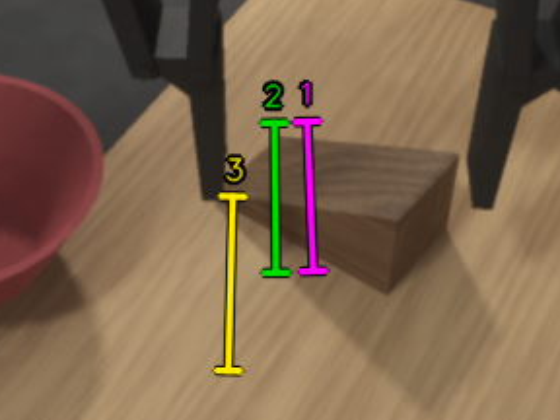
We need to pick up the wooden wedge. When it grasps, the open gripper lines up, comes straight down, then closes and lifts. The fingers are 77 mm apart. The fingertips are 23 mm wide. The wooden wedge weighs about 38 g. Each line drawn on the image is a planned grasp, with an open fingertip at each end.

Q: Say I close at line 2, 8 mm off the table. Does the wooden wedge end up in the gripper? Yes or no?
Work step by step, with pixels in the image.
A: Open fingertips: [274, 122] and [276, 272]
Way in: clear.
The fingers overlap it by 15 mm from their tips.
They meet a corner or a slope.
That's too steep for friction to hold.
Answer: No
